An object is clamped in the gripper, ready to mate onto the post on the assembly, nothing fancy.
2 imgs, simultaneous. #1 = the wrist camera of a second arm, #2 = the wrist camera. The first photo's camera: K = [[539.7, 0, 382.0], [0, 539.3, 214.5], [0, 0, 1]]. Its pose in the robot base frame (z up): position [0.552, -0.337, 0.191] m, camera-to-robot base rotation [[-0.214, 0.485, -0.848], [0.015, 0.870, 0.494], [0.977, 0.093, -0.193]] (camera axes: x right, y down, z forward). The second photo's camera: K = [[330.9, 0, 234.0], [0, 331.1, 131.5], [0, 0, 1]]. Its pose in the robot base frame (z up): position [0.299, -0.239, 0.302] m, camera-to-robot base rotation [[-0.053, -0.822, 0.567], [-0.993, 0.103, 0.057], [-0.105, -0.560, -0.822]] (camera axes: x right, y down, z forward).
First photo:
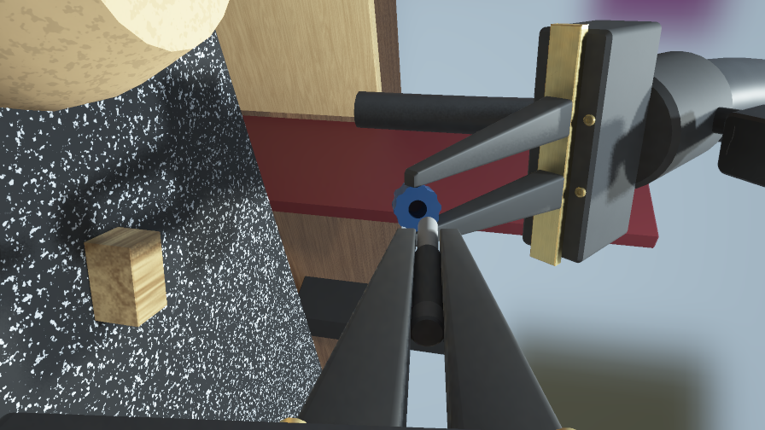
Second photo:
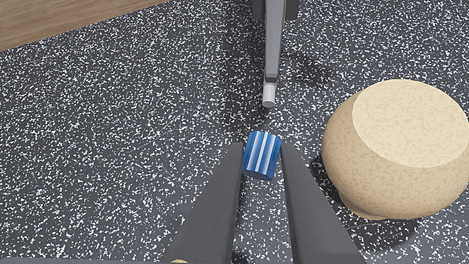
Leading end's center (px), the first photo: (417, 209)
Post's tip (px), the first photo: (427, 225)
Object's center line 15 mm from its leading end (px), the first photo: (414, 203)
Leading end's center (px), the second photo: (265, 138)
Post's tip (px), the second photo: (268, 104)
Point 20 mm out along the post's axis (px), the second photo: (266, 140)
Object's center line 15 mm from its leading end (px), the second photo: (257, 167)
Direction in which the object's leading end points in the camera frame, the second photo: [0.27, -0.91, 0.31]
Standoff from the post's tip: 17.1 mm
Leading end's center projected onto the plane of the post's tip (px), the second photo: (267, 107)
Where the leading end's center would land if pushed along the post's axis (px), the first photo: (416, 227)

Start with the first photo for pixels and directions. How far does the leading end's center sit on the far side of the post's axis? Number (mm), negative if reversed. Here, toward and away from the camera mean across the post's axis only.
0.6

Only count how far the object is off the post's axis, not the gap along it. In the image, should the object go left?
No

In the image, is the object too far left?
Yes

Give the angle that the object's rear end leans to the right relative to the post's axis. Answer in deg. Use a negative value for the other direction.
-6

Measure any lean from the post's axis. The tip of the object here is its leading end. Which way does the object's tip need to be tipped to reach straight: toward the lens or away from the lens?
Away from the lens, by 11°.

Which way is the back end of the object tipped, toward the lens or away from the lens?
Away from the lens

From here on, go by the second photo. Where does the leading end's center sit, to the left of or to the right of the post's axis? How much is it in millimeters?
Left, 0.5 mm

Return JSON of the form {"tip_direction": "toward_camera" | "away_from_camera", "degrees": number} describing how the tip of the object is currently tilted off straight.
{"tip_direction": "toward_camera", "degrees": 6}
